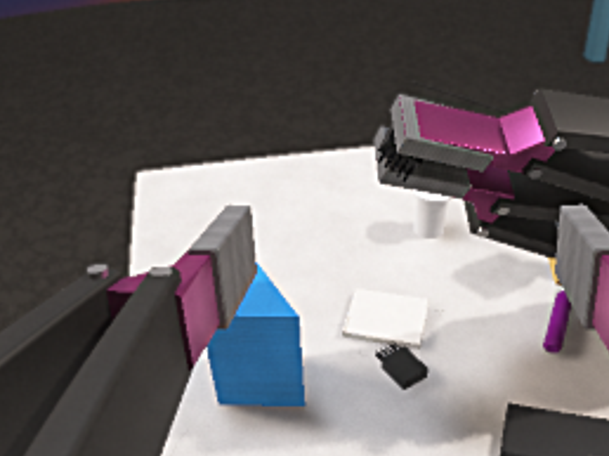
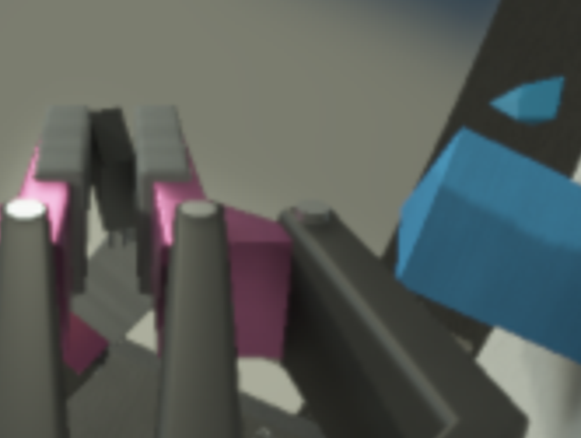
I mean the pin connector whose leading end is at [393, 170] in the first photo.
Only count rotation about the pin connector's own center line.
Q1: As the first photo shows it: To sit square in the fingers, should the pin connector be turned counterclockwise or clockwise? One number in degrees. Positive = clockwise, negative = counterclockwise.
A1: -11
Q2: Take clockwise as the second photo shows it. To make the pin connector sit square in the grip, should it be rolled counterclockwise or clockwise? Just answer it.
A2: clockwise
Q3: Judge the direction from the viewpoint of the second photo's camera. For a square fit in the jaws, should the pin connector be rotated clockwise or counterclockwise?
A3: clockwise
